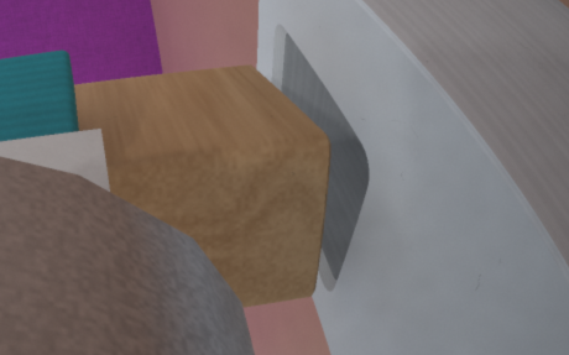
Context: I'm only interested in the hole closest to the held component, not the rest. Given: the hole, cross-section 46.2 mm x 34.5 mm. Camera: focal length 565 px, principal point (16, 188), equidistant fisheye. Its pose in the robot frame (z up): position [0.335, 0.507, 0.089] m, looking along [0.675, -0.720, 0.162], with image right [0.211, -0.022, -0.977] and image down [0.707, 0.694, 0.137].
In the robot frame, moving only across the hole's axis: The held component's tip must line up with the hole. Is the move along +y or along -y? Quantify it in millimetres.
-y, 4 mm

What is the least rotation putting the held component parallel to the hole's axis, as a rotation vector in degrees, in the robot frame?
[0, 1, 0]

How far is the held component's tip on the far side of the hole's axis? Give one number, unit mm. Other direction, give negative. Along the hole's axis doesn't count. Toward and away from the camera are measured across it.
-2

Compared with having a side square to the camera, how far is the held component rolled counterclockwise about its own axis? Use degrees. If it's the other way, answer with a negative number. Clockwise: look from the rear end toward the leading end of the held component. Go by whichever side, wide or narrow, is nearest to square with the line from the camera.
-28

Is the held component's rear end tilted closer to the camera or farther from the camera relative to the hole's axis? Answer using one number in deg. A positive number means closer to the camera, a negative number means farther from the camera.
1

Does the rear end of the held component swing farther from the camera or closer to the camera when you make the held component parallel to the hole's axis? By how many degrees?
farther, 1°

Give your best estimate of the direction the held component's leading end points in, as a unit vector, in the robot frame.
[0.02, 0.00, -1.00]

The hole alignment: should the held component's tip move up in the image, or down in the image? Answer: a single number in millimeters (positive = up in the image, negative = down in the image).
3

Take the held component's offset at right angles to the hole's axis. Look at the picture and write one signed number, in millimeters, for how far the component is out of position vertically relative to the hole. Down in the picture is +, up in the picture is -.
+3 mm

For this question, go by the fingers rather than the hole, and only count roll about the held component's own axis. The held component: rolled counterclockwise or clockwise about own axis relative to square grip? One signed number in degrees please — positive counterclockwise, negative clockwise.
17

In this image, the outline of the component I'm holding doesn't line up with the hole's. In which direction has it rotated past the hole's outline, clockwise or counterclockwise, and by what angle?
Counterclockwise, 17°.

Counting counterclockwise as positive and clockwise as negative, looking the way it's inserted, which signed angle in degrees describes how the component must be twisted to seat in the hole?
-17°
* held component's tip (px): (283, 169)
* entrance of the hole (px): (307, 152)
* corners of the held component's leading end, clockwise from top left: (252, 65), (331, 139), (314, 296), (252, 188)
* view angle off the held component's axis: 71°
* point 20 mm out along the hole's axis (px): (219, 164)
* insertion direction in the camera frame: [0.98, -0.14, -0.16]
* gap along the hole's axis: 7 mm
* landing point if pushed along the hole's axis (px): (313, 165)
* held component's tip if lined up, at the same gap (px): (278, 156)
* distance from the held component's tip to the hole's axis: 4 mm
